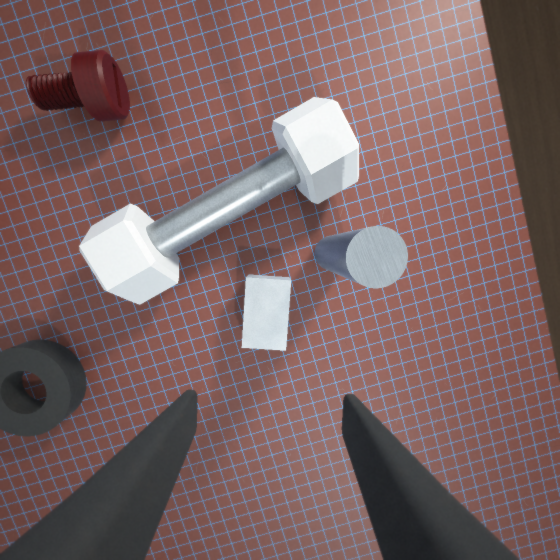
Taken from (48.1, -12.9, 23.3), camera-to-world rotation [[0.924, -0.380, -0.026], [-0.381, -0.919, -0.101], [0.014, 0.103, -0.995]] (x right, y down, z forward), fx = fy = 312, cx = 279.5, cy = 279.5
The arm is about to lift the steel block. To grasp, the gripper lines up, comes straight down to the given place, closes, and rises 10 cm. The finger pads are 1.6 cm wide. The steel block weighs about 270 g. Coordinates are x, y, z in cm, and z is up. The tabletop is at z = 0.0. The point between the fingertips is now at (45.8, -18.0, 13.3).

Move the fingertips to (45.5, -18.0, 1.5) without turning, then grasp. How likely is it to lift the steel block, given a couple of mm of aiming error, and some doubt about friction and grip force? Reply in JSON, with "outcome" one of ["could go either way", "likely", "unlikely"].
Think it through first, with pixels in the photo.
Open fingertips: (234, 326) and (303, 328)
Their height above the table: 1.5 cm
Way in: clear.
The fingers overlap it by 0.8 cm from their tips.
Width at the pads: 3.0 cm
Once gripped, the pads press on it head-on.
Weight: about 270 g
Center of mass: (266, 311), 1.1 cm horizontally from the middle of where it's gripped
The pads can hold that.
Answer: {"outcome": "likely"}

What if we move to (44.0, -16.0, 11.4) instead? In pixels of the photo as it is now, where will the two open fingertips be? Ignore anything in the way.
(146, 359) and (271, 362)

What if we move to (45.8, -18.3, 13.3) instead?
(201, 419) and (346, 423)

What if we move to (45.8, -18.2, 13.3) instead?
(200, 416) and (344, 419)
